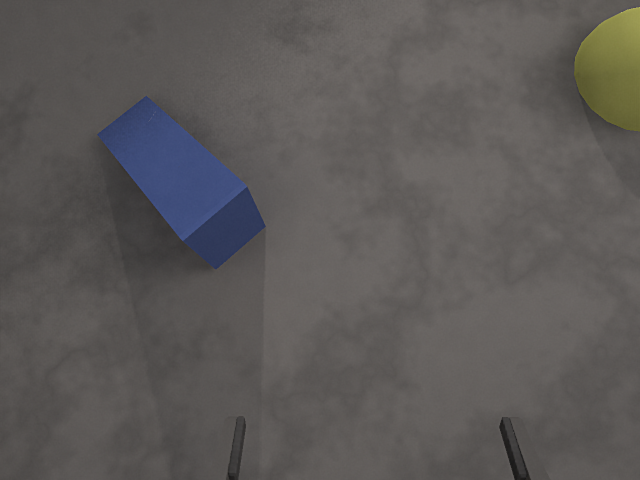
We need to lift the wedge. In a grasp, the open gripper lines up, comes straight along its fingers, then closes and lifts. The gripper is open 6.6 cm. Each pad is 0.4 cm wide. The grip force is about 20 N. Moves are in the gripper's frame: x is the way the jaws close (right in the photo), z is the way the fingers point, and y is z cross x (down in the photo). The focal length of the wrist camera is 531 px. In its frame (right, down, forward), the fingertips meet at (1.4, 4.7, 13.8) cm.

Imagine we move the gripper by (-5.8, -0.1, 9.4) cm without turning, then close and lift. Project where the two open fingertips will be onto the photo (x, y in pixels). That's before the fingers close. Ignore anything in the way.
(132, 217) and (294, 216)

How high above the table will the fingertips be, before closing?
0.6 cm

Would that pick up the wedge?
Yes

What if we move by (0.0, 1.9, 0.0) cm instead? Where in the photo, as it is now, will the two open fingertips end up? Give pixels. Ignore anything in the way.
(252, 461) and (487, 462)
